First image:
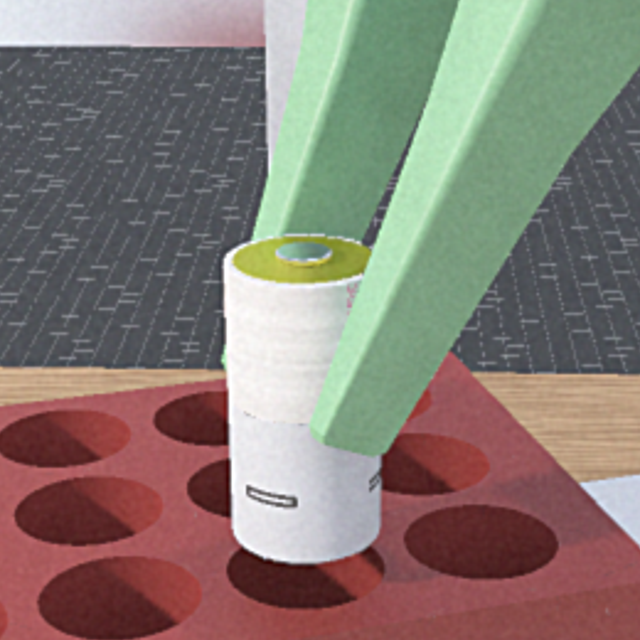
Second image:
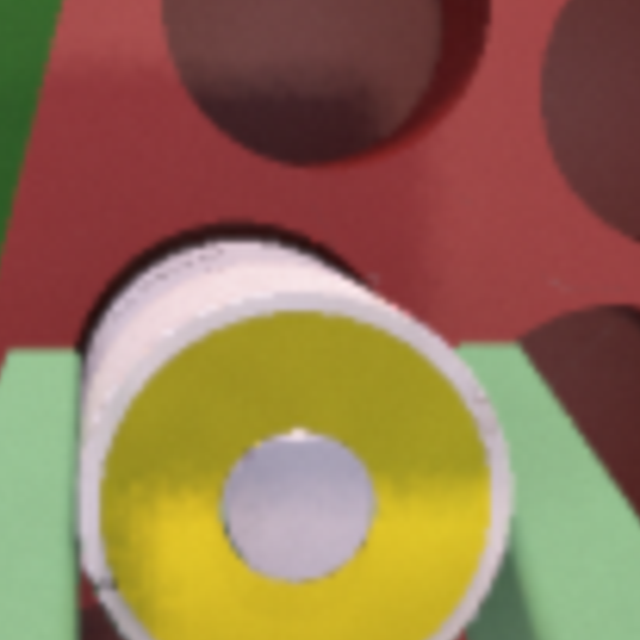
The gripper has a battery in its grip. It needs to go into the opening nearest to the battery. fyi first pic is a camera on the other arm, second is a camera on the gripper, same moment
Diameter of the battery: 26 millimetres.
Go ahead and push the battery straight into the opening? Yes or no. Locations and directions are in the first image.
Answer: Yes. It's lined up and straight, so guide it straight in.
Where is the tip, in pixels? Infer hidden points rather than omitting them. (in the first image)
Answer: (306, 528)
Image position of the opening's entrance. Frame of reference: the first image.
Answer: (305, 567)
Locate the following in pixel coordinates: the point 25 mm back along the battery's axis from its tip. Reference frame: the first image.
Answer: (305, 399)
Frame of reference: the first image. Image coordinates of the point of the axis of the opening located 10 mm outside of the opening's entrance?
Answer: (305, 519)
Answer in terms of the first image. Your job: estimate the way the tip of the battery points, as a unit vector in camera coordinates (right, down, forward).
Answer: [0.00, 0.88, 0.47]
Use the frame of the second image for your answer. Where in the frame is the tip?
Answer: (239, 398)
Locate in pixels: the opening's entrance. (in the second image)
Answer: (236, 386)
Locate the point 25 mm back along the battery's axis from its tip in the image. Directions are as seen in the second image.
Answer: (263, 443)
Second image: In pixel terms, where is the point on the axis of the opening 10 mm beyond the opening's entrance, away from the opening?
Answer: (244, 400)
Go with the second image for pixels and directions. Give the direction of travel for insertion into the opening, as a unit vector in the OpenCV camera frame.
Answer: [0.00, 0.13, 0.99]
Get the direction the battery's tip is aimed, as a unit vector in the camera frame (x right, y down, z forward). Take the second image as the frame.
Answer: [0.00, 0.13, 0.99]
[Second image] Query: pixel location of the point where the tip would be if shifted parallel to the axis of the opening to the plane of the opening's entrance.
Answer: (233, 386)
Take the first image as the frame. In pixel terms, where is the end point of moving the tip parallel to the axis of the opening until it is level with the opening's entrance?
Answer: (306, 568)
